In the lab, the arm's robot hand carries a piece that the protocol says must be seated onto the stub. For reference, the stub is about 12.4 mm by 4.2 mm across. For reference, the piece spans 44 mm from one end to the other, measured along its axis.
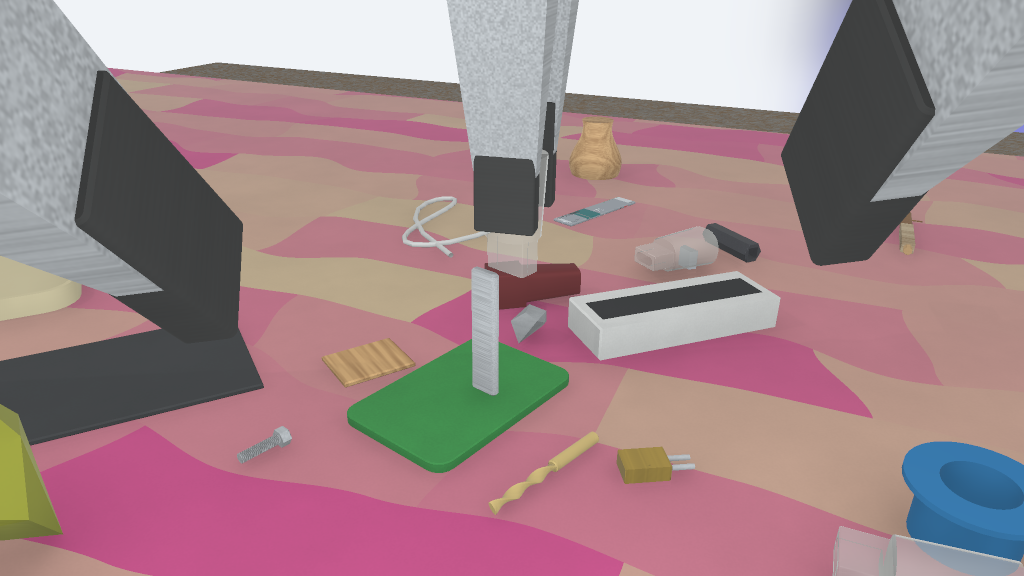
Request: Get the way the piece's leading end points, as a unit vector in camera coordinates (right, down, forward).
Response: [-0.01, 0.91, 0.42]

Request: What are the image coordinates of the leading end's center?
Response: [512, 268]

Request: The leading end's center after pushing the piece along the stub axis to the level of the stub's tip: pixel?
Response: [512, 272]

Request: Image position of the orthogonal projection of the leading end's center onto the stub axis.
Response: [485, 267]

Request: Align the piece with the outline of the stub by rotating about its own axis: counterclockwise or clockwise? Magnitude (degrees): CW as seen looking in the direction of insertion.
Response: Counterclockwise, 2 degrees

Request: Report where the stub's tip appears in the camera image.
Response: [485, 270]

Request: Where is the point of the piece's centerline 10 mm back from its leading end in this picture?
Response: [512, 243]

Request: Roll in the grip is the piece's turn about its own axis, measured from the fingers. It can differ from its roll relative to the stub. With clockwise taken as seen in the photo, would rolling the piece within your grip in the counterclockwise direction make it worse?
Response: No

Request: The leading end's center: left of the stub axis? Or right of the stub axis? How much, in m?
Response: Right, 0.0101 m

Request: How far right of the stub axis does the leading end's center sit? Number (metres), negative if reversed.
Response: +0.0101

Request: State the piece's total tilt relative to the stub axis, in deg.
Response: 0 degrees
